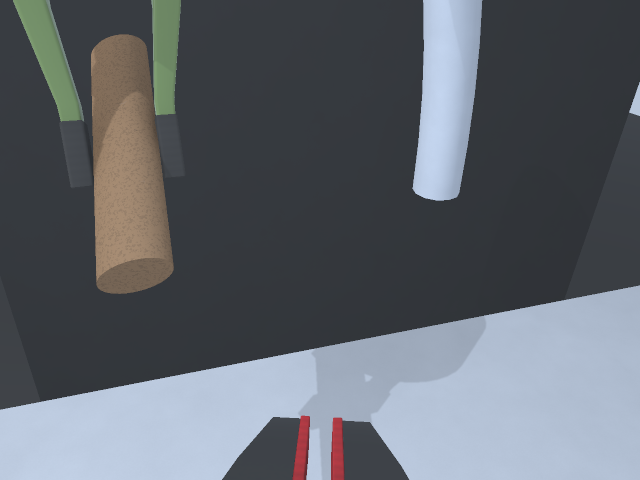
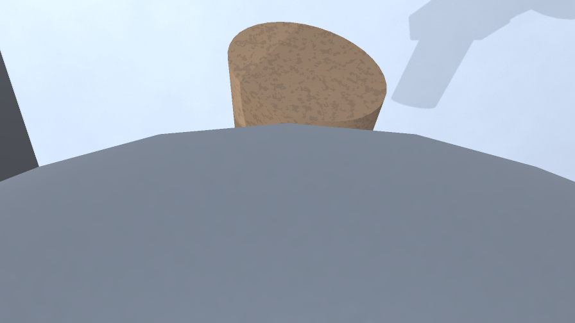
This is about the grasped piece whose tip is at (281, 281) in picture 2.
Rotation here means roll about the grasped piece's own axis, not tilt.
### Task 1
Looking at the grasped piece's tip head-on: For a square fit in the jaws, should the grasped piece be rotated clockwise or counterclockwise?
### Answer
clockwise

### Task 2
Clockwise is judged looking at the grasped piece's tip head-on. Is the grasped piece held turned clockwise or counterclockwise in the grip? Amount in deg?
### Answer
counterclockwise, 28°

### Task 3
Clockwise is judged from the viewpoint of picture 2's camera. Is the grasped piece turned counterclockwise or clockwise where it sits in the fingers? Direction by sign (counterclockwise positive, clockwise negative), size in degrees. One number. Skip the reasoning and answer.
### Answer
-28
